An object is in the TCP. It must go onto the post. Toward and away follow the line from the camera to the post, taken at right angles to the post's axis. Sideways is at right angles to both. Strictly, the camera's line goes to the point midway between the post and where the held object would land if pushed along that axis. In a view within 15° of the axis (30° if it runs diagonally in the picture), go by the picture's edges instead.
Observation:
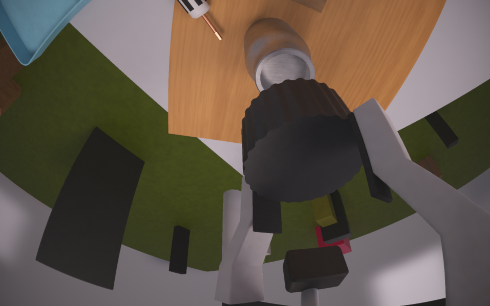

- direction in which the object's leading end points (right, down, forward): [-0.04, -0.71, 0.70]
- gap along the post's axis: 64.5 mm
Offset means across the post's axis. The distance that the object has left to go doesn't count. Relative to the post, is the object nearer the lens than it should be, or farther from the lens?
Nearer
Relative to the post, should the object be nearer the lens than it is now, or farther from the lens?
Farther
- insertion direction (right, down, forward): [-0.03, -0.73, 0.68]
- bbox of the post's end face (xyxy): [255, 49, 314, 102]
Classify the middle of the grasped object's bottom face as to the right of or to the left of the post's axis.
left
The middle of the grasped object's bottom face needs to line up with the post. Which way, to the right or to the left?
right
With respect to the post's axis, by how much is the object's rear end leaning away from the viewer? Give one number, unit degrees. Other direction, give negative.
-1.4
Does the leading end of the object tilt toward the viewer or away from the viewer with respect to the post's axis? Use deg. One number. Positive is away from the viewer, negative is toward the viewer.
1.4
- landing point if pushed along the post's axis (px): (277, 72)
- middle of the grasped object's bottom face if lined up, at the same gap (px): (307, 132)
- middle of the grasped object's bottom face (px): (295, 126)
